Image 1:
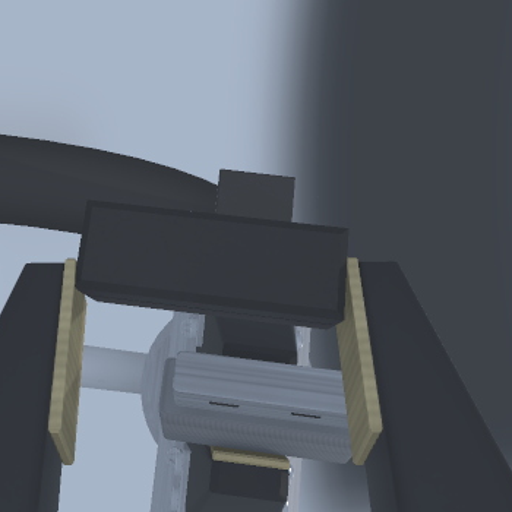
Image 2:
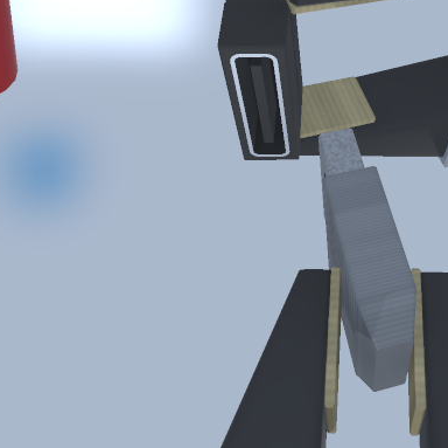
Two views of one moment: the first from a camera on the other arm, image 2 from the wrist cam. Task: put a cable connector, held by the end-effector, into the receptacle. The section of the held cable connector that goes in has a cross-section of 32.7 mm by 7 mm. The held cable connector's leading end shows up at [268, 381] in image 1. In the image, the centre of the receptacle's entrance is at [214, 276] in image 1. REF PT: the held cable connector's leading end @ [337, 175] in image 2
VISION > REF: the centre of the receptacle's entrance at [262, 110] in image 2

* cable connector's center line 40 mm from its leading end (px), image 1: [255, 429]
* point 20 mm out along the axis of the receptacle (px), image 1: [216, 288]
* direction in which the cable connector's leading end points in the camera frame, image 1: [-0.02, -0.56, -0.83]
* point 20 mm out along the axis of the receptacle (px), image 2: [254, 192]
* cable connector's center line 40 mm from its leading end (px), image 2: [389, 358]
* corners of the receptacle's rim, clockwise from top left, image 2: [233, 56], [272, 56], [286, 154], [254, 154]
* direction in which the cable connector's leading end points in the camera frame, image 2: [-0.25, -0.76, 0.60]
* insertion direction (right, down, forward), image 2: [-0.01, -0.79, 0.61]
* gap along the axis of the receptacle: 10 mm
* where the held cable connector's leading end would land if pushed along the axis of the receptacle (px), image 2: [337, 139]
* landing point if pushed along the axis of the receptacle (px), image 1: [270, 382]

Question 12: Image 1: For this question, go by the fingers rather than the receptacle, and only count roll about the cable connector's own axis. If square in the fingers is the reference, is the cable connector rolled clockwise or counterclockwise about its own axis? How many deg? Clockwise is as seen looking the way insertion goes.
0 degrees

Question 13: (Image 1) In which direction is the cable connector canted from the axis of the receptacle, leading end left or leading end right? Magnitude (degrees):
right, 2 degrees

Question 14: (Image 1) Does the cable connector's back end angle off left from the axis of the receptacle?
yes

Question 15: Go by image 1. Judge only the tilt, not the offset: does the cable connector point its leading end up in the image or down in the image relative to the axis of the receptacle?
up

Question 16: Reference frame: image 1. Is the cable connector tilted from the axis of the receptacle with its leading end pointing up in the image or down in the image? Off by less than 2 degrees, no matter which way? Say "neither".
up

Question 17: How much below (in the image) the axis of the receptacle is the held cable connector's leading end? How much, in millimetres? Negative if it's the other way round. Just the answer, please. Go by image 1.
+17
